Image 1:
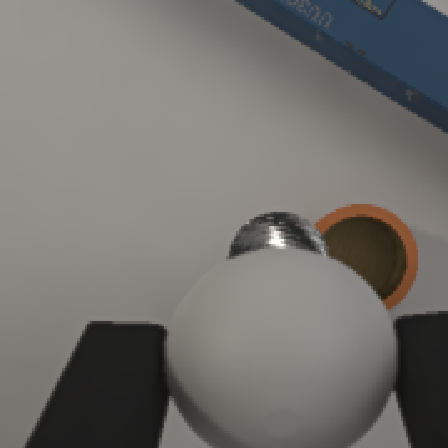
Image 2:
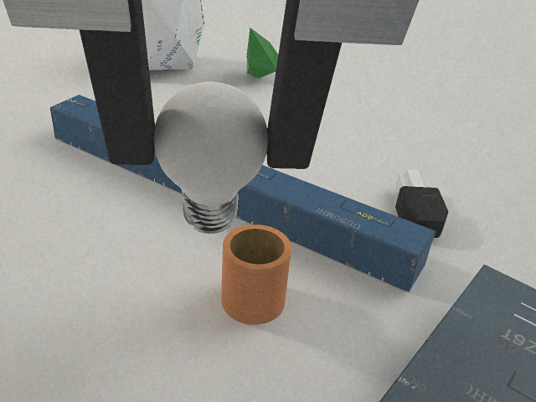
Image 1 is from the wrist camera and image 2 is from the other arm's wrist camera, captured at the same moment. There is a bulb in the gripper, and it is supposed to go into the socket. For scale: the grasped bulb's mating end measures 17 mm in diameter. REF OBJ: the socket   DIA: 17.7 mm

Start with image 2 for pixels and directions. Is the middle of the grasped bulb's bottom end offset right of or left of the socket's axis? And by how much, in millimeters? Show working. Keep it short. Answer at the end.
Leading end at (209, 211), socket at (257, 245)
Gap along the axis ≈ 11.6 mm
Pushed straight in, it lands at (209, 240)
Its miss has a component of 47.7 px left
Scale that way ≈ 3.1 px/mm
Offset = 47.7 / 3.1 = 15.4 mm
So: Left, 15.4 mm

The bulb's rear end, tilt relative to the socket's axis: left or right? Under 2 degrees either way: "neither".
neither

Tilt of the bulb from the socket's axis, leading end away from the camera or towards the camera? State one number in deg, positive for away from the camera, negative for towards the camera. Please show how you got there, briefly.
If it were straight, the bulb would be seen about 53° from end-on
It's seen about 32° from end-on
Its rear end leans 53 - 32 = 21° towards the camera, so its leading end points away from the camera
So: 21

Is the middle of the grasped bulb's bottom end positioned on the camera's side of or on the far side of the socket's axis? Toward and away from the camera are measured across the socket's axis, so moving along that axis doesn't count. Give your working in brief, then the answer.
Leading end at (209, 211), socket at (257, 245)
Gap along the axis ≈ 11.6 mm
Pushed straight in, it lands at (209, 240)
Its miss has a component of 3.3 px away from the camera
Scale that way ≈ 1.98 px/mm
Offset = 3.3 / 1.98 = 1.7 mm
So: Far side
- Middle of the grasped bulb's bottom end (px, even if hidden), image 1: (278, 253)
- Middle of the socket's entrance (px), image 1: (360, 261)
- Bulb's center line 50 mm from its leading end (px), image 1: (283, 421)
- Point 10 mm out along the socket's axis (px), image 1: (366, 263)
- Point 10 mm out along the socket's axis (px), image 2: (259, 221)
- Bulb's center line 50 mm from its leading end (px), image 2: (212, 101)
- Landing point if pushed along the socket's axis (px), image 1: (278, 252)

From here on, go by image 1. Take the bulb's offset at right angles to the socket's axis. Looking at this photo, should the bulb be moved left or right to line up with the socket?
It should be moved right.
